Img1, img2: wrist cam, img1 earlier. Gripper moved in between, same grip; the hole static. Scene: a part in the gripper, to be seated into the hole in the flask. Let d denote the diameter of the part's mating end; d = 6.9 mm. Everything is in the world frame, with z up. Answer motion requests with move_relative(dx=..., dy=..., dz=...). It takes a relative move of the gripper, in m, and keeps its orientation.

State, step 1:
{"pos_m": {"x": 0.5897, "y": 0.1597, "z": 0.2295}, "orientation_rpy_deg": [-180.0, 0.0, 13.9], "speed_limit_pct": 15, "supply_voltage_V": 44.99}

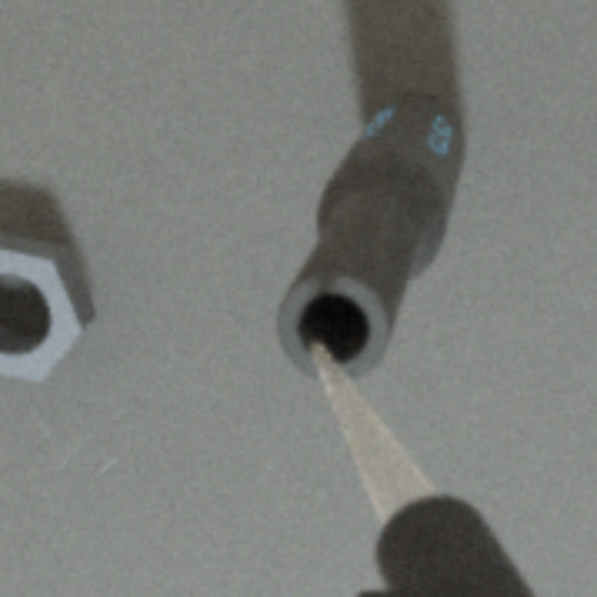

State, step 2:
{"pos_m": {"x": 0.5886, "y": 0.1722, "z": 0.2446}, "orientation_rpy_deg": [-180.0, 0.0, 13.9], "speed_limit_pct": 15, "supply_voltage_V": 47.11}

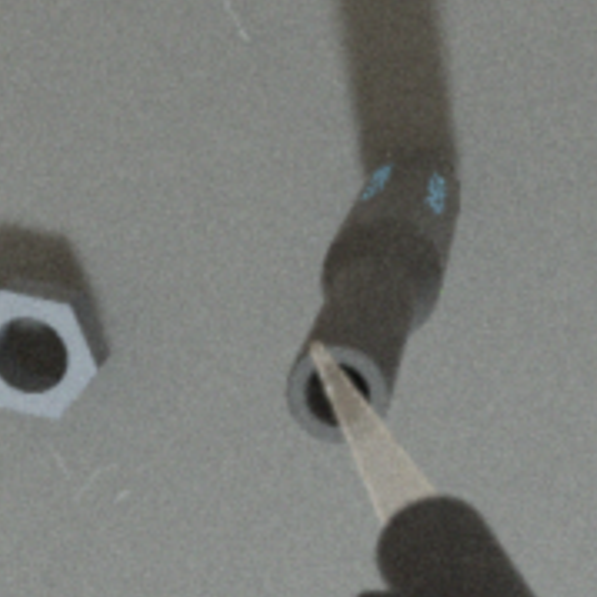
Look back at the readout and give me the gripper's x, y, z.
{"x": 0.5886, "y": 0.1722, "z": 0.2446}

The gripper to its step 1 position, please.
move_relative(dx=0.0011, dy=-0.0125, dz=-0.0151)

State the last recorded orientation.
[-180.0, 0.0, 13.9]
